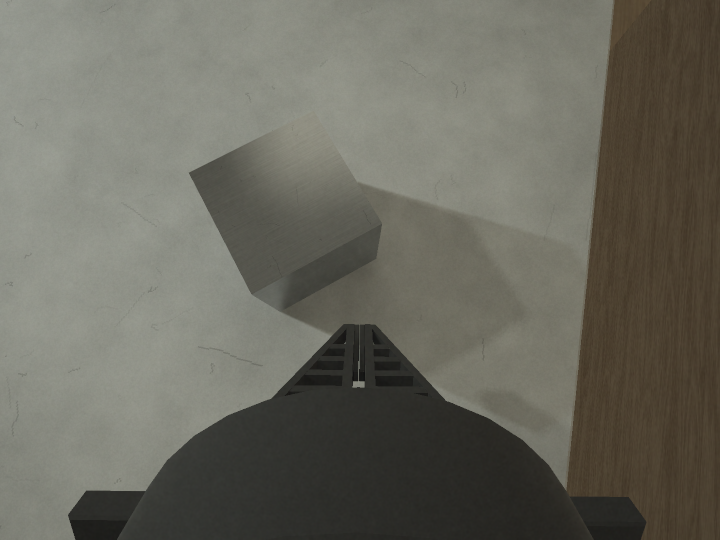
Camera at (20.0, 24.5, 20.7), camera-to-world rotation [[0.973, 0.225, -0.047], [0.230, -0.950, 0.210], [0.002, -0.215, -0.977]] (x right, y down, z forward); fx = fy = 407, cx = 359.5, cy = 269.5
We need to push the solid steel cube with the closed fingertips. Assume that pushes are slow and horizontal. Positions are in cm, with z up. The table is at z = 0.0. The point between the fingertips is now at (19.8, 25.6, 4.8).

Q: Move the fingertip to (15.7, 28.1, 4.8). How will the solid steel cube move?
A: It slides, and turns clockwise by about 20° (seen from above).

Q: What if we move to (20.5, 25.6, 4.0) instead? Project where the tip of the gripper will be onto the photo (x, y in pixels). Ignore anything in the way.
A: (376, 334)

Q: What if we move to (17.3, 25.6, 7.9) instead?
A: (282, 303)
